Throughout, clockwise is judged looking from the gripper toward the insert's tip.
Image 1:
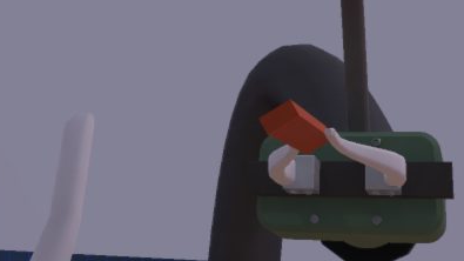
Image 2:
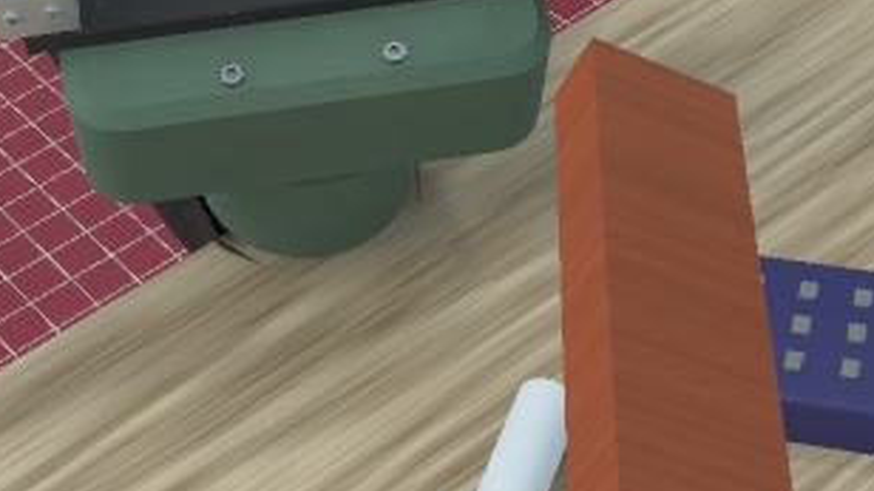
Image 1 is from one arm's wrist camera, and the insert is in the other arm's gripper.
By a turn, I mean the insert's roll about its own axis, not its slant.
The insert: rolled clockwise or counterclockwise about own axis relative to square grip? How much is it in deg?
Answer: clockwise, 30.1°
